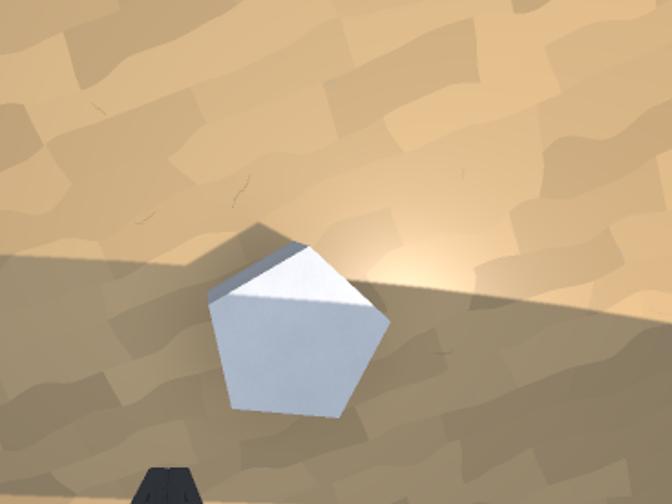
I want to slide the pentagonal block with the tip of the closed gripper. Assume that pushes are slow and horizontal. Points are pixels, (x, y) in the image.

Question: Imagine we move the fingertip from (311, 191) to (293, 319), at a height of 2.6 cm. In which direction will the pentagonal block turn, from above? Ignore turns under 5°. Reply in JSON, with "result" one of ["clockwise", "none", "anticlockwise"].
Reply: {"result": "none"}

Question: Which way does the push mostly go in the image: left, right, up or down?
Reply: down
